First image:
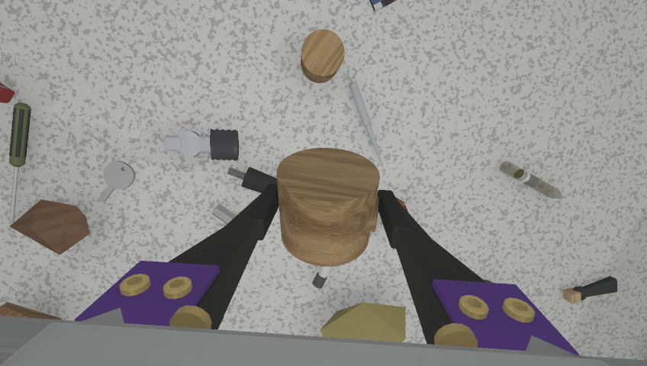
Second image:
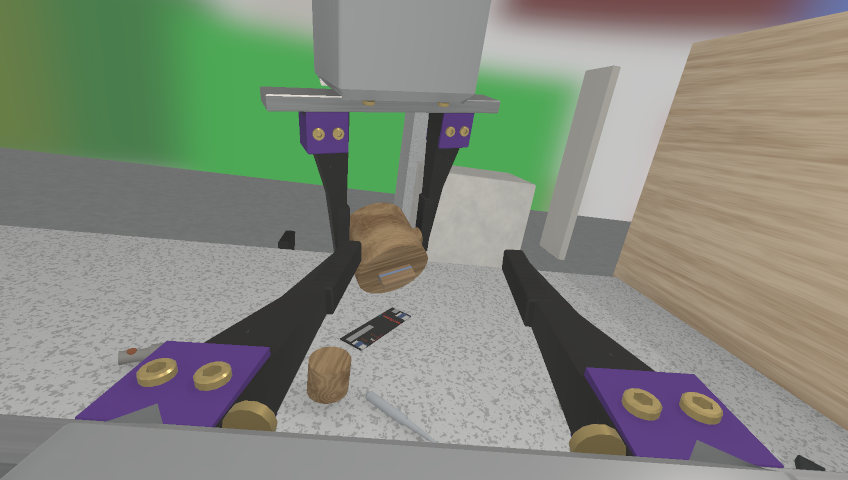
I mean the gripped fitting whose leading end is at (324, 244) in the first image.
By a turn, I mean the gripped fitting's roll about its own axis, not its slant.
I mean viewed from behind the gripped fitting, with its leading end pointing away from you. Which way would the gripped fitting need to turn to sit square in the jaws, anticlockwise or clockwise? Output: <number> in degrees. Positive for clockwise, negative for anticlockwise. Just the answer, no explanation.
-8.3
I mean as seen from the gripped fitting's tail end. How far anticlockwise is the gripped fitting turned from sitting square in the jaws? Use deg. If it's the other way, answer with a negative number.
-8.3
